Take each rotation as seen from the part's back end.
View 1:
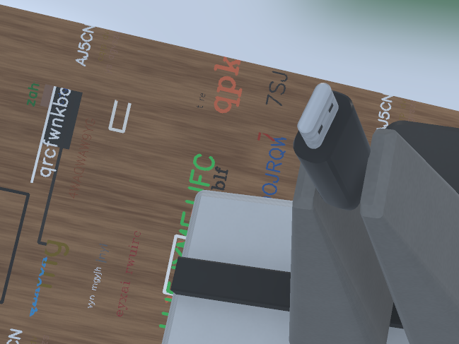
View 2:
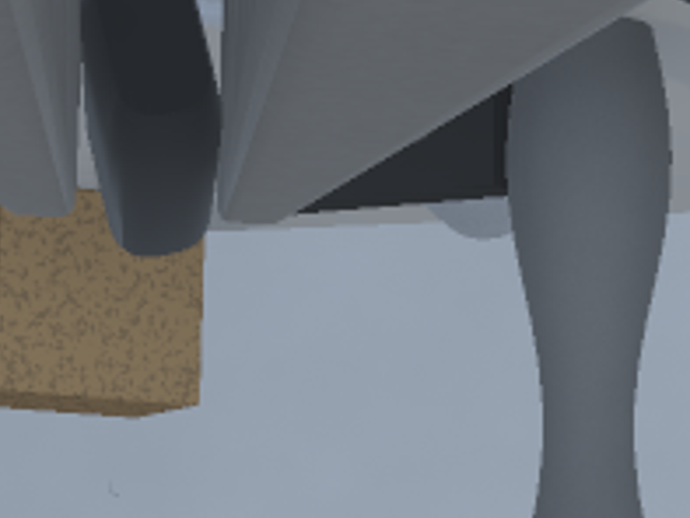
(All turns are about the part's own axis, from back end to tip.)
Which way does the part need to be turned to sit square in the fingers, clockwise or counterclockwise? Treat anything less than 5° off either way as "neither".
clockwise

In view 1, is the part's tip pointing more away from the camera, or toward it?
toward
